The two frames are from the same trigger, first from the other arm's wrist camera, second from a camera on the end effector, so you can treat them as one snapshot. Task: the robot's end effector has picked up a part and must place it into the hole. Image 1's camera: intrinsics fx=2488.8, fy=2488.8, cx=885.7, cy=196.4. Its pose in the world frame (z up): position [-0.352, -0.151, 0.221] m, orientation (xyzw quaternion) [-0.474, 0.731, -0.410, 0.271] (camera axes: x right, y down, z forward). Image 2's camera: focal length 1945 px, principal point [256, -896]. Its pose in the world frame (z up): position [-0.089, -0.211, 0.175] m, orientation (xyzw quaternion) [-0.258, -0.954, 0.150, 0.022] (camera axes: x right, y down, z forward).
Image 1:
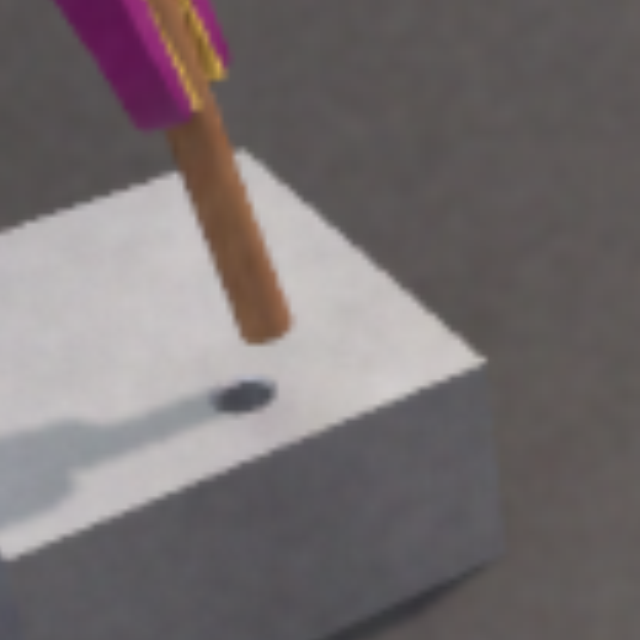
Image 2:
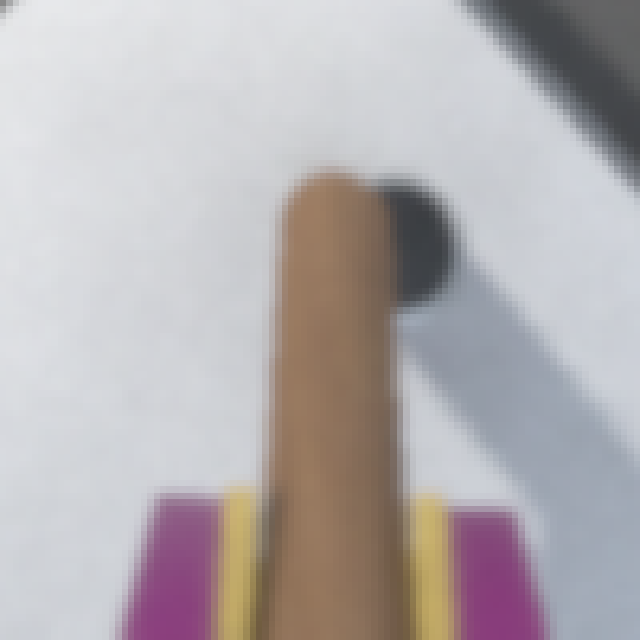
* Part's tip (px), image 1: [267, 329]
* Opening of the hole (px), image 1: [243, 394]
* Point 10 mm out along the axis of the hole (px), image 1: [232, 330]
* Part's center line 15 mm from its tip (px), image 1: [231, 231]
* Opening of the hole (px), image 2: [399, 250]
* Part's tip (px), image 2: [334, 229]
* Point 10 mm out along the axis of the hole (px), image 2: [405, 294]
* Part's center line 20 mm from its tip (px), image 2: [334, 404]
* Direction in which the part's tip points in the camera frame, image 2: [0.04, 0.12, 0.99]
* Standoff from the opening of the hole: 7.4 mm
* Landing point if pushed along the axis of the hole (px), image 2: [334, 200]
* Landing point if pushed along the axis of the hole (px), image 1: [275, 376]
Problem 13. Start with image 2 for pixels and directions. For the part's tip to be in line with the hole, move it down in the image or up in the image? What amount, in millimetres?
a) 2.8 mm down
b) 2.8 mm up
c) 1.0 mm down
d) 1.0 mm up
a
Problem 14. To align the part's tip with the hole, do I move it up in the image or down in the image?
Down
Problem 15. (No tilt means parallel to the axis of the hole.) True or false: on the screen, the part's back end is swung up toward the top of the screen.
False
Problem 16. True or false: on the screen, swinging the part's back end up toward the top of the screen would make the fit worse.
False
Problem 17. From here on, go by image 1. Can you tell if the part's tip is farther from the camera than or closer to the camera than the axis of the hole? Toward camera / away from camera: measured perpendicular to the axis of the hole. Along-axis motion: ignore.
Farther
